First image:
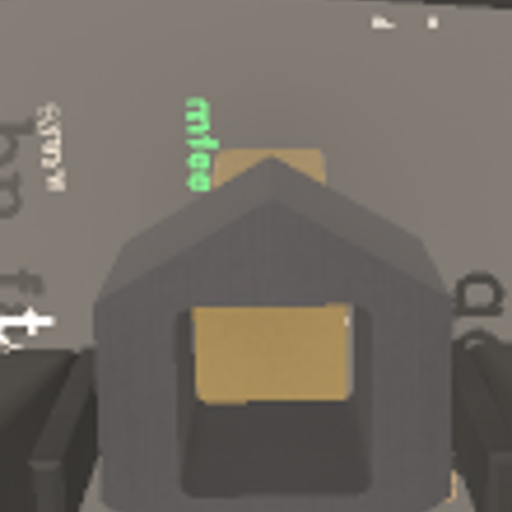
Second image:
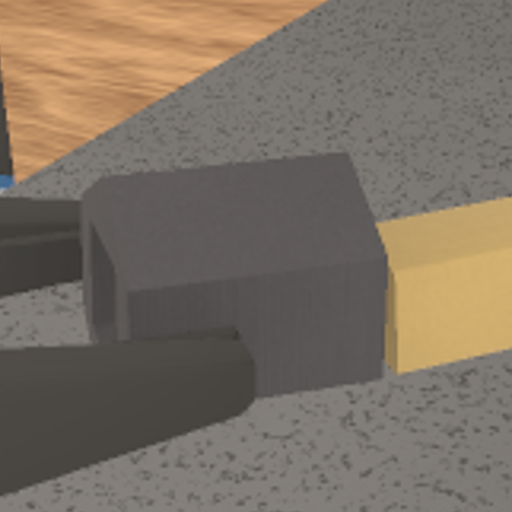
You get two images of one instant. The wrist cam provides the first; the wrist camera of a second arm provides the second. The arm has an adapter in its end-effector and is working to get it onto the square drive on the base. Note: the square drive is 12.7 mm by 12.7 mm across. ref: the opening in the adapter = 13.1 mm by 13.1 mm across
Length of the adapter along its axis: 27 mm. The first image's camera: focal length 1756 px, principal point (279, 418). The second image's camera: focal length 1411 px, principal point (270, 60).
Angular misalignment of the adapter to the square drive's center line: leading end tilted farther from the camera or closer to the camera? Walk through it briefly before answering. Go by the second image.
If it were straight, the adapter would be seen about 73° from end-on
It's seen about 71° from end-on
Its back end leans 73 - 71 = 2° closer to the camera, so its leading end points farther from the camera
Answer: farther
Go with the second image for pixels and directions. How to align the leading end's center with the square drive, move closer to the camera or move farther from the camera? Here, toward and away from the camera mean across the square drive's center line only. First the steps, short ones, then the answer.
The second image: leading end at (345, 268), square drive at (374, 299)
The first image: leading end at (273, 323), square drive at (271, 365)
Let g be the gap along the axis, d the offset away from the second image's camera, and s the offset downward in the second image
s ≈ -3.9 mm
In the second image it looks 2.4 mm out along the axis: 0.95 g + 0.31 d = 2.4
In the first image it looks 0.2 mm across the axis (right is positive): -0.86 d + 0.5 s = 0.2
Solving: g = 3.3 mm, d = -2.5 mm
Answer: farther
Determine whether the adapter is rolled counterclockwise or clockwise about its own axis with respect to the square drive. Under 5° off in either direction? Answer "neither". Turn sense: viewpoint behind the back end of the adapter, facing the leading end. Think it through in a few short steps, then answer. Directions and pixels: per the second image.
Across its leading end, its midline runs from (341, 373) to (349, 158)
Matched to the square drive, that would run from (341, 373) to (348, 158)
So it's rolled about 0°
Answer: neither
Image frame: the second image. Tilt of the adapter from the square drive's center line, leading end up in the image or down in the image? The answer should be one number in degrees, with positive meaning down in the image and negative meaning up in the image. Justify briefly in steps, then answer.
Leading end at (345, 268)
20 mm back along its center line: (166, 292)
If it were straight, that would be at (166, 305)
The difference has a component of 12.7 px up in the image
At about 9.65 px/mm, that's 12.7 / 9.65 = 1.3 mm
Its back end leans asin(1.3 / 20) = 4° that way, so its leading end points down in the image
Answer: 4
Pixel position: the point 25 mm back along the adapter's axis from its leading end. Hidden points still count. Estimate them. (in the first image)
(274, 396)
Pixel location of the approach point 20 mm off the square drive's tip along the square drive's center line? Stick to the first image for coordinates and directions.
(271, 446)
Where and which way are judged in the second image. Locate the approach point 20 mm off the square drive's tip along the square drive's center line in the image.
(200, 336)
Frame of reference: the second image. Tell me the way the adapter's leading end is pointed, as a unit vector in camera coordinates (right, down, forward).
[0.95, -0.08, 0.30]
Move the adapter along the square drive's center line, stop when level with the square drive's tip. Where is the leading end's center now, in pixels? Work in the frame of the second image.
(373, 262)
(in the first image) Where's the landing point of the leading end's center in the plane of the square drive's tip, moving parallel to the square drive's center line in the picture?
(273, 312)
